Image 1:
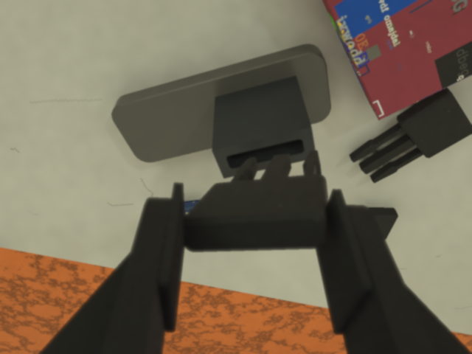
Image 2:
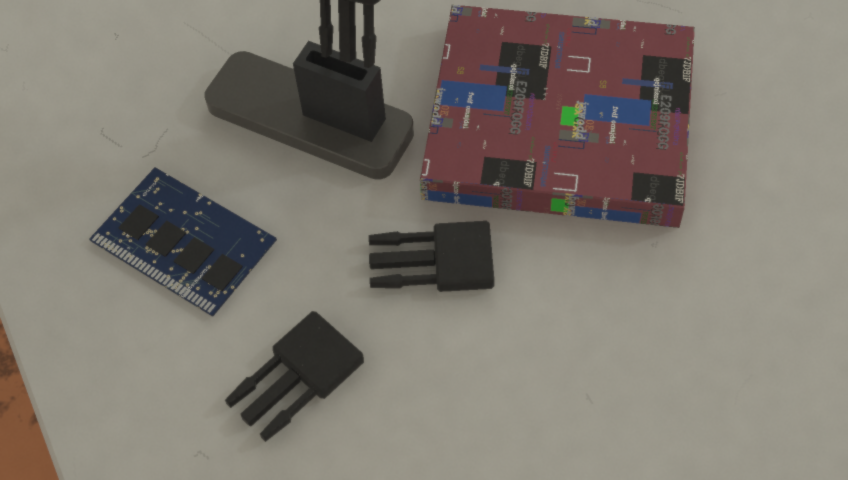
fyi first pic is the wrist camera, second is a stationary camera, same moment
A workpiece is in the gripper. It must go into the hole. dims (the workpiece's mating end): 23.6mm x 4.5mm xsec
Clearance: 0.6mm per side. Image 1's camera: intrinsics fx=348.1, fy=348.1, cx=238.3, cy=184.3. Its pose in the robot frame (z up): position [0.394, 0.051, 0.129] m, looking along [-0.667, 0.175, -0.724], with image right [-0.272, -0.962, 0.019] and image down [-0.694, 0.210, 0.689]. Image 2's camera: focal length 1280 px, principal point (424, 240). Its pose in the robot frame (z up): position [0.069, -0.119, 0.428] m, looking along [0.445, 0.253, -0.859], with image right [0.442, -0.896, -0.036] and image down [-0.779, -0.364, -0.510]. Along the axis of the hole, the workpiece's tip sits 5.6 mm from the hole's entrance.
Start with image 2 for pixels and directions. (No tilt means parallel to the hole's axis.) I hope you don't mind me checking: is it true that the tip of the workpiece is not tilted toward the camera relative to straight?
No
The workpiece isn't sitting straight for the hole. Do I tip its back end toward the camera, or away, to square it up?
Toward
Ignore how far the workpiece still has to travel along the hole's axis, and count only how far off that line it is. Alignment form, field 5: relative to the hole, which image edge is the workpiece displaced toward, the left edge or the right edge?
Right edge
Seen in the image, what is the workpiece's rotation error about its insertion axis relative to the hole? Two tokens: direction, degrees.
clockwise 2
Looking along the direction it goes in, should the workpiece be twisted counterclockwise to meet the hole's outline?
Yes.
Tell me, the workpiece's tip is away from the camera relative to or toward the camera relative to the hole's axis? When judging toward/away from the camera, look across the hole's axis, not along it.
Toward
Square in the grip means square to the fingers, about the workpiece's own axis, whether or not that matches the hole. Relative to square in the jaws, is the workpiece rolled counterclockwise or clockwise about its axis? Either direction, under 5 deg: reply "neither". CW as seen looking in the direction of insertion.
Counterclockwise
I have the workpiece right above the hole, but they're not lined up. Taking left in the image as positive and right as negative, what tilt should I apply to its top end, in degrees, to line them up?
6°
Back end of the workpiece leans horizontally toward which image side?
Right
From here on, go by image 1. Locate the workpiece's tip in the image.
(283, 161)
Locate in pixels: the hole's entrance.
(264, 154)
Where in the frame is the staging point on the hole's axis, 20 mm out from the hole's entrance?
(270, 199)
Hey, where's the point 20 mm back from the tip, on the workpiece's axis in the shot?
(272, 184)
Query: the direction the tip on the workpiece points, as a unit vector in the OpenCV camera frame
[0.26, -0.35, 0.90]
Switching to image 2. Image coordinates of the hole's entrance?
(336, 65)
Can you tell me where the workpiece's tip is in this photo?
(347, 60)
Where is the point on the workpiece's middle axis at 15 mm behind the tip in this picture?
(347, 23)
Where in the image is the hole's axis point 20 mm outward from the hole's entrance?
(331, 31)
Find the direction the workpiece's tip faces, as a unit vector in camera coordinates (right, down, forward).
[-0.01, 0.85, 0.53]
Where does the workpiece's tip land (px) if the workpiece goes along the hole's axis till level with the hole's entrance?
(349, 69)
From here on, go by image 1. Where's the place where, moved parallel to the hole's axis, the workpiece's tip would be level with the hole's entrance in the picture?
(281, 149)
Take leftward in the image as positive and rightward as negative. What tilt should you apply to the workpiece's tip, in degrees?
12°
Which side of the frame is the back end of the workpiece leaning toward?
Left
